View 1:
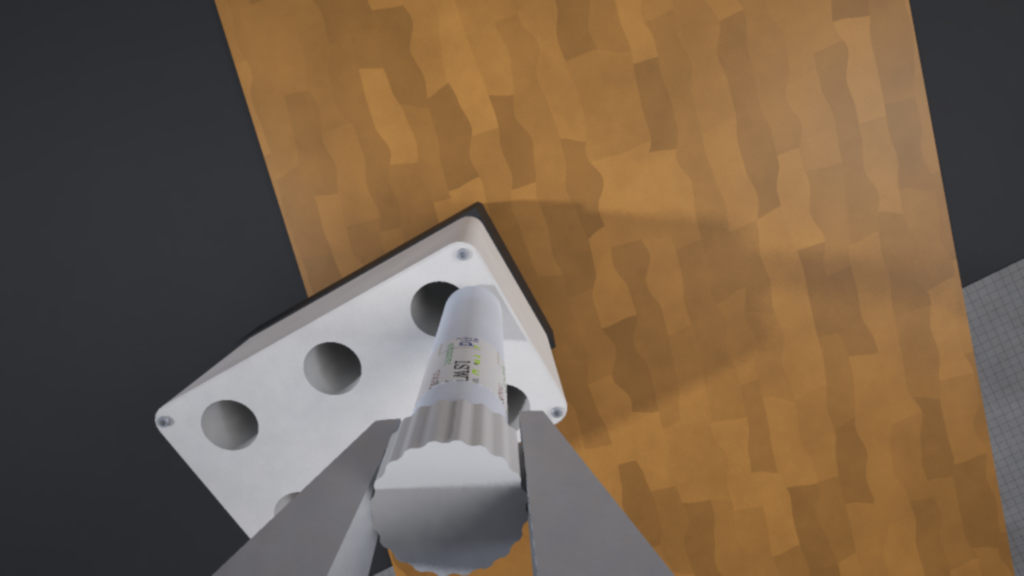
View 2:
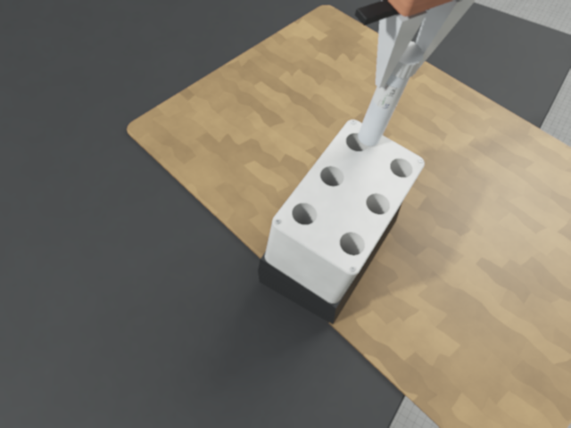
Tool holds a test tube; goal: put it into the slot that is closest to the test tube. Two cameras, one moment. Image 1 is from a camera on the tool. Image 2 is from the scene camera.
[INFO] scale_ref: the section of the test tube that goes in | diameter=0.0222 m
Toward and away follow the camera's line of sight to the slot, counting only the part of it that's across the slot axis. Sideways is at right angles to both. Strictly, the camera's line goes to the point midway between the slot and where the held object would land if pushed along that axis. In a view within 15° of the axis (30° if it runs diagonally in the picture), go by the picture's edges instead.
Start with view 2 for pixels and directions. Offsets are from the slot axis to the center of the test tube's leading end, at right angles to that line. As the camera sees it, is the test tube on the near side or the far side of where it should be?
the far side
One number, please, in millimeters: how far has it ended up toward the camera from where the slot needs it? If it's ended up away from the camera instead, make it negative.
-9.5 mm
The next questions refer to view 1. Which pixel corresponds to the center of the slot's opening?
[440, 309]
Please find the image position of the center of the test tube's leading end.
[473, 312]
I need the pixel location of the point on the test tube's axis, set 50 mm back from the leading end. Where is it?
[466, 365]
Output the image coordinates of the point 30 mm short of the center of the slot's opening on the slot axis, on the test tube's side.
[431, 337]
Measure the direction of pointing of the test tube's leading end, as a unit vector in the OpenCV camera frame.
[-0.03, -0.25, 0.97]
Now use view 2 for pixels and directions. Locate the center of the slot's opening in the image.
[357, 142]
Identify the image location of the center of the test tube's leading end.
[368, 137]
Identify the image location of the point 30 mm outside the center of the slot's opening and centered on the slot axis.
[364, 122]
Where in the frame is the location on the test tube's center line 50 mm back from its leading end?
[383, 103]
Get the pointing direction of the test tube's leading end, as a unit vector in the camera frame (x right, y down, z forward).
[-0.12, 0.47, 0.87]
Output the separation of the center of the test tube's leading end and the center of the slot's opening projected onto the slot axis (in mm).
1.9 mm
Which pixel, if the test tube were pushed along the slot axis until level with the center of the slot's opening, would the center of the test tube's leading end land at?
[368, 138]
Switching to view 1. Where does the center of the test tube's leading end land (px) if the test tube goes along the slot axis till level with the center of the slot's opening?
[473, 311]
